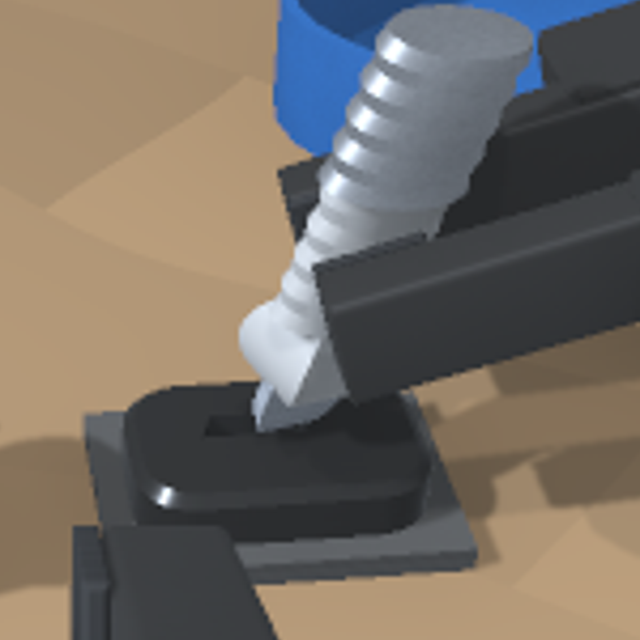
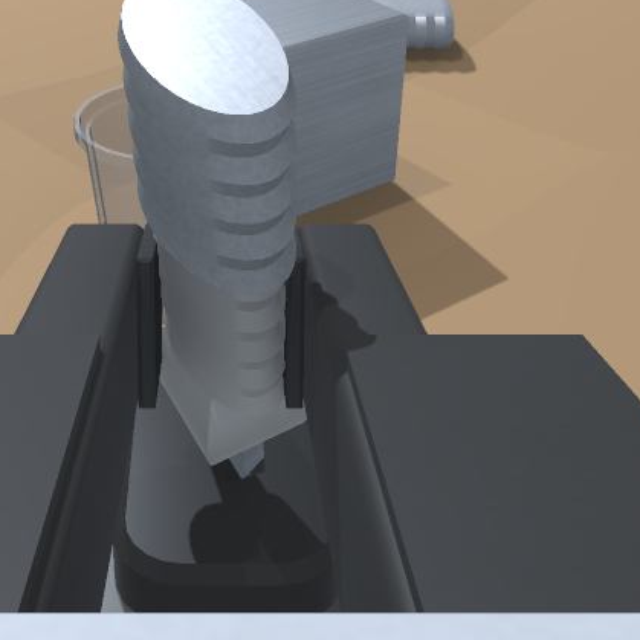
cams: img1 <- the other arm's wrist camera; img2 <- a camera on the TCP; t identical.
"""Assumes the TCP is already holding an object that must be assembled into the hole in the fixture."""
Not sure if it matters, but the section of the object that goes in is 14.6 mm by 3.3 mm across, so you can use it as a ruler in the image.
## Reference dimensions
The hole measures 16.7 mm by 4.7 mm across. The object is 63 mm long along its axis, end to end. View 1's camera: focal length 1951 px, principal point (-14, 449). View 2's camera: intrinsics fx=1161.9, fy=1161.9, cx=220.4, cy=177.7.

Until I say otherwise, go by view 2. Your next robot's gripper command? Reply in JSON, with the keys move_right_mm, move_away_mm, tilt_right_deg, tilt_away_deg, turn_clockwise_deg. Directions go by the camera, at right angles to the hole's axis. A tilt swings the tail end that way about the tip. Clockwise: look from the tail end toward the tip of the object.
{"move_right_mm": 1.9, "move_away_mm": 3.3, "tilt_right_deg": 3, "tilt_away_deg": 16, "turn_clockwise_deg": 27}
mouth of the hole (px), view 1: (257, 423)
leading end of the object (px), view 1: (284, 420)
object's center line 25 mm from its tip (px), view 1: (348, 280)
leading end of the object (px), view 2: (230, 441)
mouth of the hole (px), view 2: (245, 436)
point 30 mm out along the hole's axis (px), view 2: (249, 237)
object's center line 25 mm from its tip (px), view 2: (221, 315)
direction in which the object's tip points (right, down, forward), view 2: [0.04, 0.72, 0.69]
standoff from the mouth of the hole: 1.9 mm
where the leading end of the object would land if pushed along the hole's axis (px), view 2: (230, 453)
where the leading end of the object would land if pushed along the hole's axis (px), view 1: (283, 430)

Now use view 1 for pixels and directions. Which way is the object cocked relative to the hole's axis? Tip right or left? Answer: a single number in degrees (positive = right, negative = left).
-15.8
